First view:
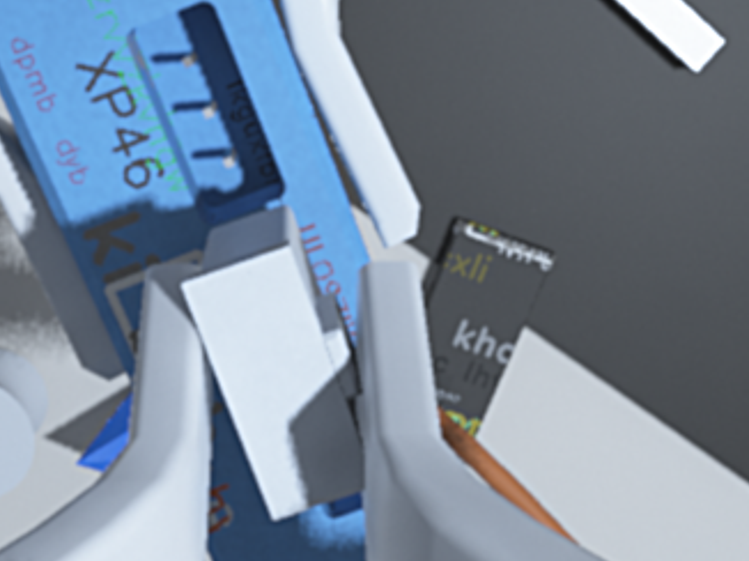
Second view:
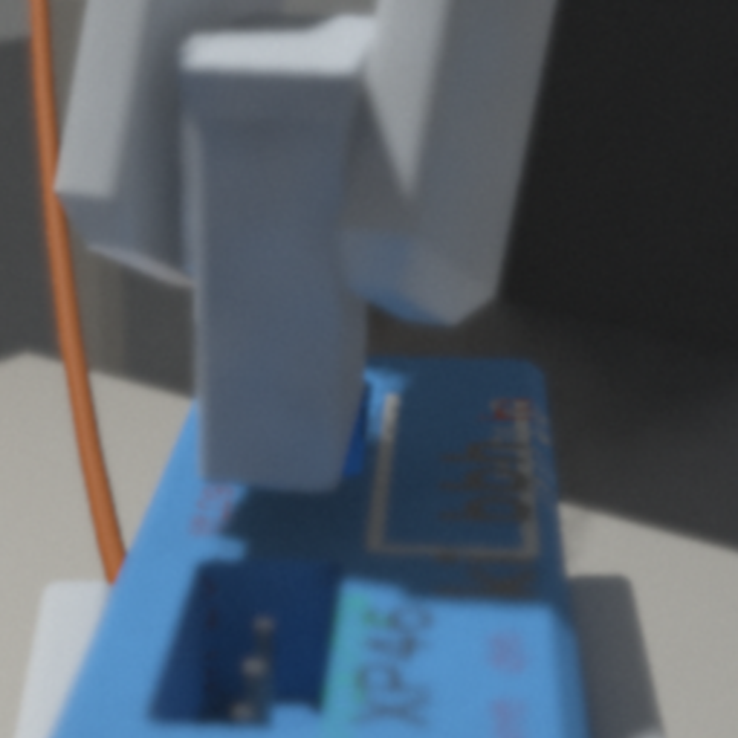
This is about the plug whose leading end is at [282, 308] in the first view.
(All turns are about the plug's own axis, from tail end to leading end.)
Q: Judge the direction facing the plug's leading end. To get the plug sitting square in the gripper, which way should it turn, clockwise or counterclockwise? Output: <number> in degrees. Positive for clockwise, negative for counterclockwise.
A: -19
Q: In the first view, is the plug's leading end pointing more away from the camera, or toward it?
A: away
